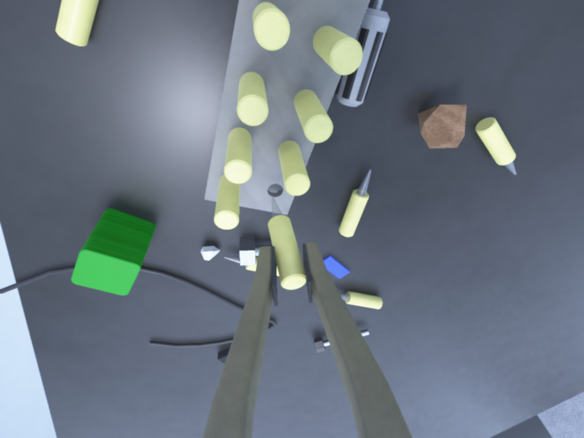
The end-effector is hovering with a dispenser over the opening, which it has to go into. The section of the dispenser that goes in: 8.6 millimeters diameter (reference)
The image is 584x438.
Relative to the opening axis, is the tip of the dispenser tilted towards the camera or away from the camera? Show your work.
If it were straight, the dispenser would be seen about 35° from end-on
It's seen about 43° from end-on
Its tail end leans 43 - 35 = 8° away from the camera, so its tip points towards the camera
Final answer: Towards

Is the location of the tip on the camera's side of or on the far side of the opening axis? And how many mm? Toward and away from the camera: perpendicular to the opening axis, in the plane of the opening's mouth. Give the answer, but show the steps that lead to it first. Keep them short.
Tip at [272, 197], opening at [275, 190]
Gap along the axis ≈ 16.3 mm
Pushed straight in, it lands at [271, 185]
Its miss has a component of 5.3 px towards the camera
Scale that way ≈ 1.12 px/mm
Offset = 5.3 / 1.12 = 4.7 mm
Final answer: Camera's side, 4.7 mm

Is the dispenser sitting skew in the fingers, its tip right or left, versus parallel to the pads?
Left

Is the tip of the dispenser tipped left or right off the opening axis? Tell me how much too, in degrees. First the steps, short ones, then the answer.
Tip at [272, 197]
50 mm back along its center line: [287, 253]
If it were straight, that would be at [278, 246]
The difference has a component of 7.9 px right
At about 1.71 px/mm, that's 7.9 / 1.71 = 4.6 mm
Its tail end leans asin(4.6 / 50) = 5° that way, so its tip points left
Final answer: Left, 5°
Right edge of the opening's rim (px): [283, 189]
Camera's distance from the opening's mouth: 22.8 cm
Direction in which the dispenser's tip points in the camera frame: [-0.21, -0.71, 0.67]
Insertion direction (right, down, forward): [-0.11, -0.62, 0.78]
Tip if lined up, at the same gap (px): [276, 202]
